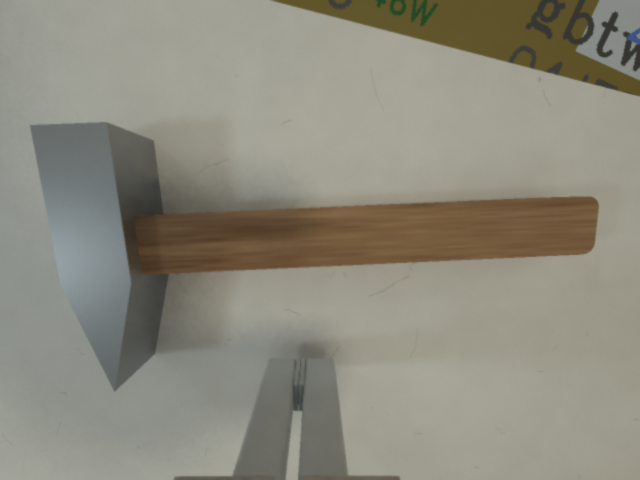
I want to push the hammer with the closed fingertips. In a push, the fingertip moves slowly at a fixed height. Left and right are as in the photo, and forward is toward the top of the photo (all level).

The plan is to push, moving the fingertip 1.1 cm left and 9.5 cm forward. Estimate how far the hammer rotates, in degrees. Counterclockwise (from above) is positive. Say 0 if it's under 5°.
42

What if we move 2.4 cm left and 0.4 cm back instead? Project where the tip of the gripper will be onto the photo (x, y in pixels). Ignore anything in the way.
(249, 377)

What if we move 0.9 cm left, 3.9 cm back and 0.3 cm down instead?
(283, 439)

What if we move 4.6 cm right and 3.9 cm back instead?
(397, 443)
